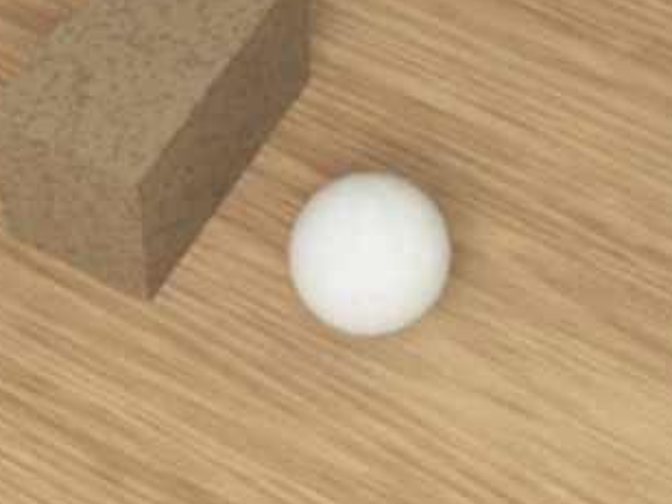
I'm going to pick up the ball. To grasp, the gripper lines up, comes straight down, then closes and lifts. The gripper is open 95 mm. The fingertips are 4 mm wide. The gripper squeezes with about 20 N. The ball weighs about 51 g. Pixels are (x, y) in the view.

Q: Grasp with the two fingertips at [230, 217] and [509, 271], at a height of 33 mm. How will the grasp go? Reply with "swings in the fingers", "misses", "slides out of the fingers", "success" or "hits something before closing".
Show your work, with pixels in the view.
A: Way in: clear.
The fingers overlap it by 21 mm from their tips.
Width at the pads: 52 mm
Once gripped, the pads press on it about 10° from head-on.
Weight: about 51 g
Center of mass: [369, 254], 1 mm horizontally from the middle of where it's gripped
The pads can hold that.
Answer: success
